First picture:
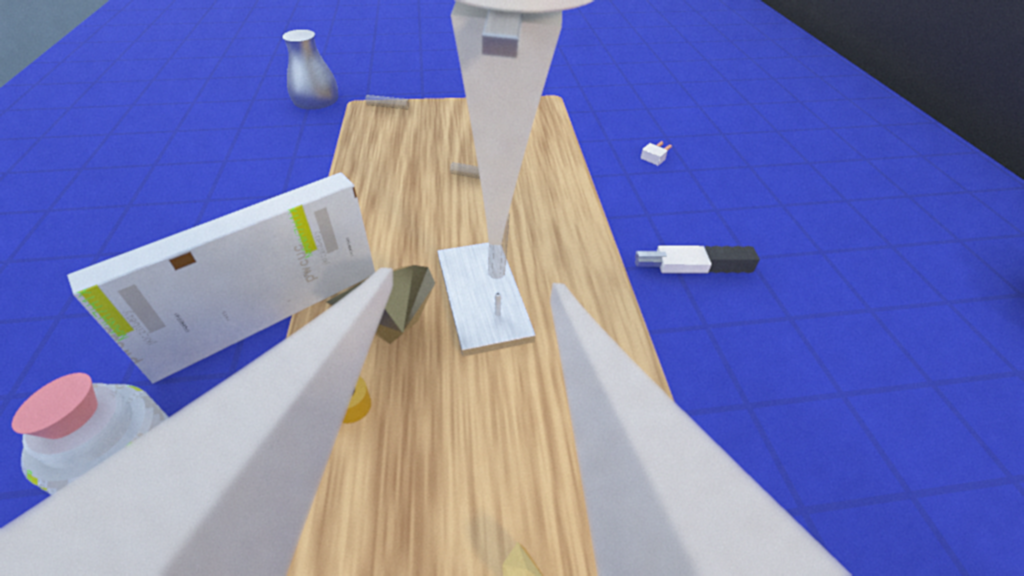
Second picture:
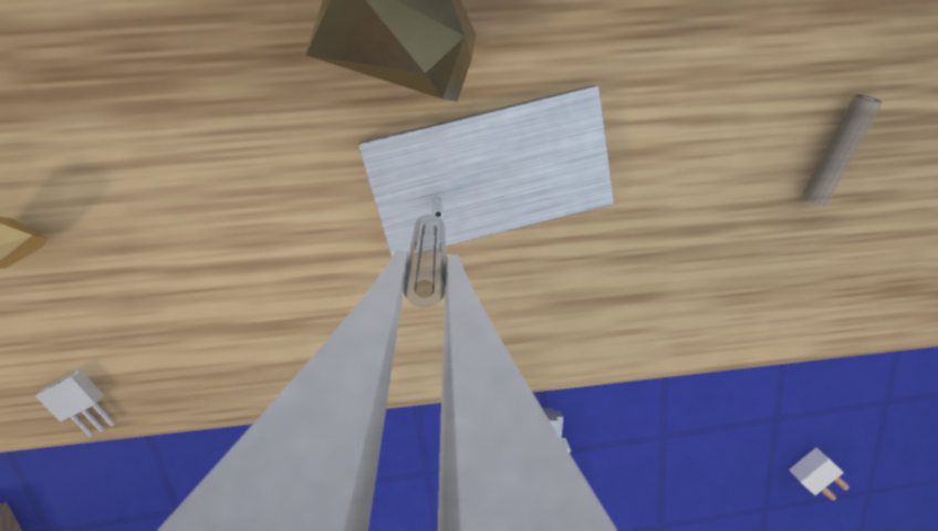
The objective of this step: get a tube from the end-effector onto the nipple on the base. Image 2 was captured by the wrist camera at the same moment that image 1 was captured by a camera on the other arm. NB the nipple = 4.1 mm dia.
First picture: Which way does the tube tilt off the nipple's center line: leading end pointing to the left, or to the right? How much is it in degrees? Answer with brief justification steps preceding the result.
Leading end at (496, 272)
20 mm back along its center line: (497, 246)
If it were straight, that would be at (496, 244)
The difference has a component of 1.6 px to the right
At about 1.96 px/mm, that's 1.6 / 1.96 = 0.8 mm
Its tail end leans asin(0.8 / 20) = 2° that way, so its leading end points to the left
So: Left, 2°
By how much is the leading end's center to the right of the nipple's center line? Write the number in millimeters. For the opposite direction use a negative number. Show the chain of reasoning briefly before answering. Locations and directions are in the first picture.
Leading end at (496, 272), nipple at (497, 293)
Gap along the axis ≈ 20.3 mm
Pushed straight on, it lands at (496, 298)
Its miss has a component of 1.6 px to the left
Scale that way ≈ 1.75 px/mm
Offset = 1.6 / 1.75 = 0.9 mm
So: -0.9
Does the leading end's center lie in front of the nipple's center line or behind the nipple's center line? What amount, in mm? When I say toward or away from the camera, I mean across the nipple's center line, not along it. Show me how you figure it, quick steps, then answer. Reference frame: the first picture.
The first picture: leading end at (496, 272), nipple at (497, 293)
The second picture: leading end at (429, 229), nipple at (438, 214)
Let g be the gap along the axis, d the offset away from the first picture's camera, and s the offset to the right in the first picture
s ≈ -0.9 mm
In the first picture it looks 11.3 mm out along the axis: 0.68 g + 0.73 d = 11.3
In the second picture it looks -3.3 mm across the axis (right is positive): 0.98 d - 0.18 s = -3.3
Solving: g = 20.4 mm, d = -3.5 mm
So: In front, 3.5 mm
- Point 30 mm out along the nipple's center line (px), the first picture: (498, 255)
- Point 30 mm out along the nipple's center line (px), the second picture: (443, 242)
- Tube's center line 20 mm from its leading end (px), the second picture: (427, 254)
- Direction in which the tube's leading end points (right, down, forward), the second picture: [-0.04, -0.38, 0.92]
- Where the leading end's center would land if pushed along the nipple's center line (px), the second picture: (427, 211)
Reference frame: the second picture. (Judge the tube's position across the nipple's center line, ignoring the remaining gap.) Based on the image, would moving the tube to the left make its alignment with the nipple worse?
Yes
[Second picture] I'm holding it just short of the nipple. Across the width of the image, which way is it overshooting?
To the left.
